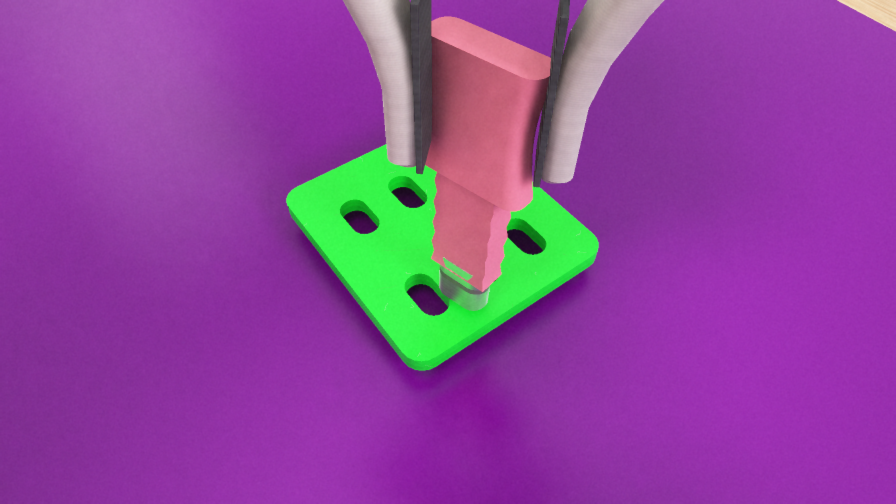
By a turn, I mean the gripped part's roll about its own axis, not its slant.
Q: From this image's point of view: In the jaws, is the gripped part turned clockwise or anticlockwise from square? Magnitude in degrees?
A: Clockwise, 31°

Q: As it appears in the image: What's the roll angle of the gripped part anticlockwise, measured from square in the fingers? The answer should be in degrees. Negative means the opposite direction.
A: -31

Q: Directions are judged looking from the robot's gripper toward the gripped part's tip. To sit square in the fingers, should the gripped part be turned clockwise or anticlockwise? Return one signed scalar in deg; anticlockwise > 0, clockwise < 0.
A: 31
